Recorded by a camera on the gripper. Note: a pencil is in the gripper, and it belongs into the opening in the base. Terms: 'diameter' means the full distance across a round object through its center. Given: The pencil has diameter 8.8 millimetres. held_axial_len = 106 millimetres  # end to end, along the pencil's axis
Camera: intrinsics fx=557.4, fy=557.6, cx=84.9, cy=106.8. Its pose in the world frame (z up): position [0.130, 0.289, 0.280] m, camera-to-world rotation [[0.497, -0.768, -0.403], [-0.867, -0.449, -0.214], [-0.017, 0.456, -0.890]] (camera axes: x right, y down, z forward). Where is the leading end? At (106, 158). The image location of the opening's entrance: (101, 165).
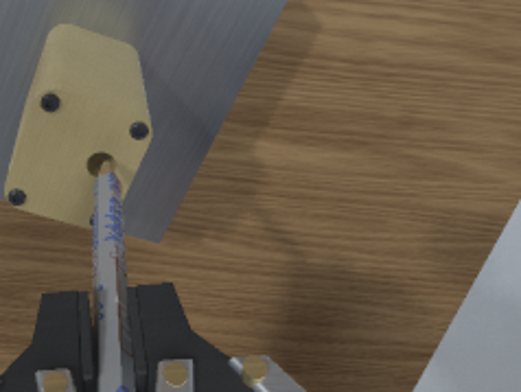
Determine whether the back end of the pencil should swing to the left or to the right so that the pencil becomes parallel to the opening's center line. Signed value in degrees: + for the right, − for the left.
0

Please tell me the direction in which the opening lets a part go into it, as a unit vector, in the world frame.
[0.00, 0.00, -1.00]

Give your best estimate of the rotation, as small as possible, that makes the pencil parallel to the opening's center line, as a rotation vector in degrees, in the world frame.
[0, 0, 0]

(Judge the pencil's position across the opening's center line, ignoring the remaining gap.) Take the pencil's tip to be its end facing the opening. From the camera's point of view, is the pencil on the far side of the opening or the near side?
The near side

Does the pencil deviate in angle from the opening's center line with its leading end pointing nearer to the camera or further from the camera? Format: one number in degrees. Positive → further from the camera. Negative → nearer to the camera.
0

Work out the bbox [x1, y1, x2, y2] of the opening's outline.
[86, 152, 116, 177]

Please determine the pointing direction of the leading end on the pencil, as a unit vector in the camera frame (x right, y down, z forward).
[0.02, -0.46, 0.89]

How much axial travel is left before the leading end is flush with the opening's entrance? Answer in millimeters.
3.1 mm

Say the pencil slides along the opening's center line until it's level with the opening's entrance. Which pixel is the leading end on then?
(106, 153)

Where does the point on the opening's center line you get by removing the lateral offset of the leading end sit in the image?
(101, 170)
